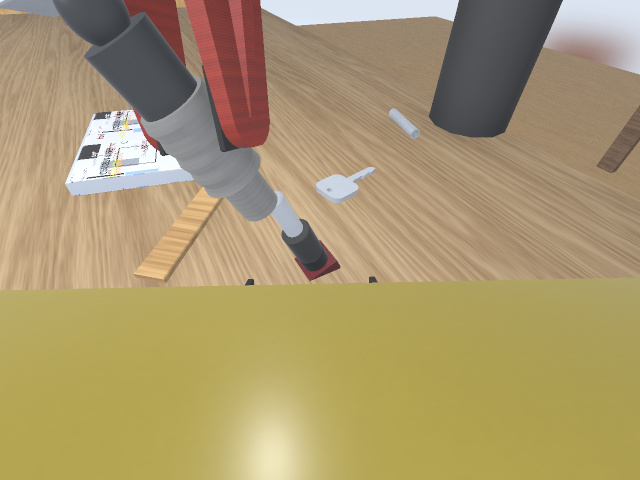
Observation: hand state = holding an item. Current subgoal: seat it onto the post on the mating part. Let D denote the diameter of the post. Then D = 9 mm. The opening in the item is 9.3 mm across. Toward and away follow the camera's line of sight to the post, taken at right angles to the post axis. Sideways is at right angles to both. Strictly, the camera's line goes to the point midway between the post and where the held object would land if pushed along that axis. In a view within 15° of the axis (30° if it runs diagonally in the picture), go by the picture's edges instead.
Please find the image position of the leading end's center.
(260, 206)
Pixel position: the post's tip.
(272, 197)
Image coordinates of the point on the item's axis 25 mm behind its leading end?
(219, 158)
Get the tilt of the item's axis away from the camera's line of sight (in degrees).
53
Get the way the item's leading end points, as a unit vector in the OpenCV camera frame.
[0.39, 0.54, 0.75]
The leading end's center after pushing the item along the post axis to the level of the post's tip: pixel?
(270, 218)
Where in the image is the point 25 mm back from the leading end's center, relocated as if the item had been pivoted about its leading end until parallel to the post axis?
(224, 158)
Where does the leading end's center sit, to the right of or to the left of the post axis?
left
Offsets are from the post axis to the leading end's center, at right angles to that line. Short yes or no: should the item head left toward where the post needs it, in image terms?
No
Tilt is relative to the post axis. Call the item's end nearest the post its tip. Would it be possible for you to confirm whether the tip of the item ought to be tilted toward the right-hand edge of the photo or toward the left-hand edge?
It ought to be tilted toward the left-hand edge.
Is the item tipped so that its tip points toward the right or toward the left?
Its tip points toward the right.
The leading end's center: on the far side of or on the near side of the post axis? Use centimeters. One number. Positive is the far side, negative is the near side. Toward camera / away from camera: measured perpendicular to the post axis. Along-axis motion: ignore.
-0.95
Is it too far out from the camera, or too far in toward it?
Too far in toward the camera, 9.5 mm.
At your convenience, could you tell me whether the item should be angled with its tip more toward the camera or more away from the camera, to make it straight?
Away
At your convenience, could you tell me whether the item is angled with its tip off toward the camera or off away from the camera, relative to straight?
Toward
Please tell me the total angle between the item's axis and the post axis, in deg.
5
